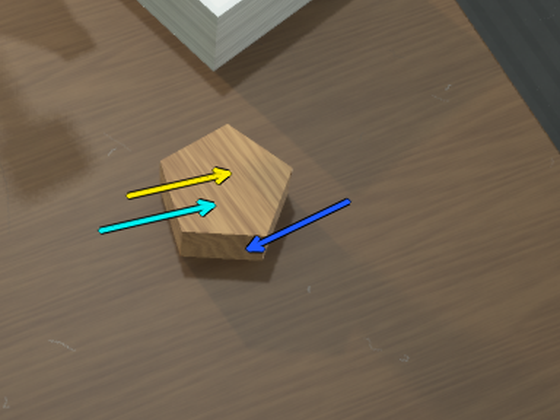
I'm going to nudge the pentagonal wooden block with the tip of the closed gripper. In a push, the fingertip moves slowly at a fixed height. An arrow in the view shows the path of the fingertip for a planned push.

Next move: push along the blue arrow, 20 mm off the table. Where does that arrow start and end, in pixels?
From (347, 201) to (249, 248)

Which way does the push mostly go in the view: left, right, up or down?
left

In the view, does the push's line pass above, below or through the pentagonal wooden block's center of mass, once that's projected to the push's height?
Below it

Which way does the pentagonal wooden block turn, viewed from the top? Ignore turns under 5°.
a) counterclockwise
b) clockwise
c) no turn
b
